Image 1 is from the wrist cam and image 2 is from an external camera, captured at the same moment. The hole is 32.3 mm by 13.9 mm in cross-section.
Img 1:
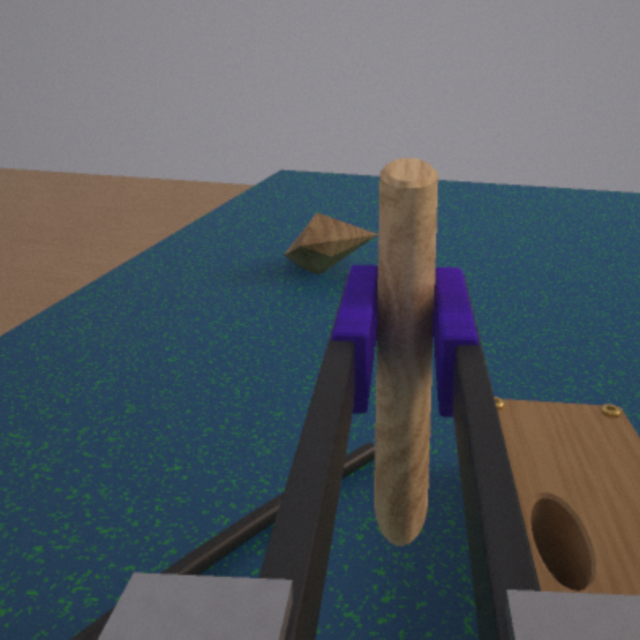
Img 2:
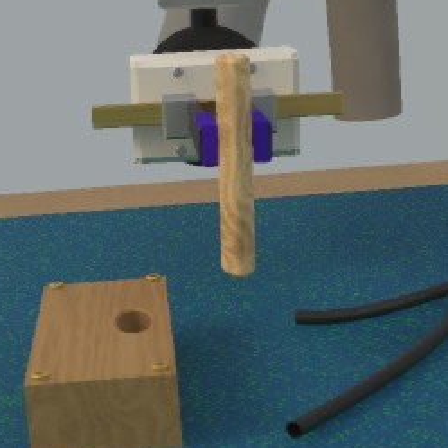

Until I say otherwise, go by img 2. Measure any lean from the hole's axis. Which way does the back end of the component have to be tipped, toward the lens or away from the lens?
Toward the lens
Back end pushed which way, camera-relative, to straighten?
Toward the camera.
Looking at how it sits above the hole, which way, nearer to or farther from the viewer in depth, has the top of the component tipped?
Away from the viewer
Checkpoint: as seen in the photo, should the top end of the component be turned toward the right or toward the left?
left
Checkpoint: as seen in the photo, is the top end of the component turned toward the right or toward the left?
right
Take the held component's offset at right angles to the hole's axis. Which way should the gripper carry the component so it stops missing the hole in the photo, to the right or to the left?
It should carry it to the left.
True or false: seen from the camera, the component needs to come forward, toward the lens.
True
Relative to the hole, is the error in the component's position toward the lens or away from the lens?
Away from the lens
